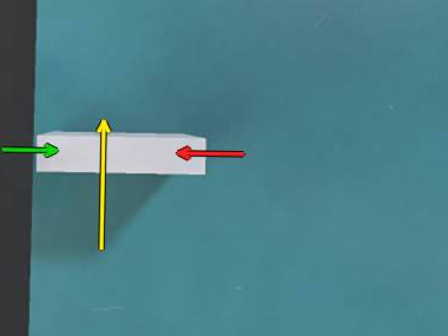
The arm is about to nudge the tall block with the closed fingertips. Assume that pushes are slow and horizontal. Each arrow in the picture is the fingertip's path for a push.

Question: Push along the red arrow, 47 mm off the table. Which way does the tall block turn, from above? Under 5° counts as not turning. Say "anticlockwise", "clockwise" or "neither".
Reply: neither
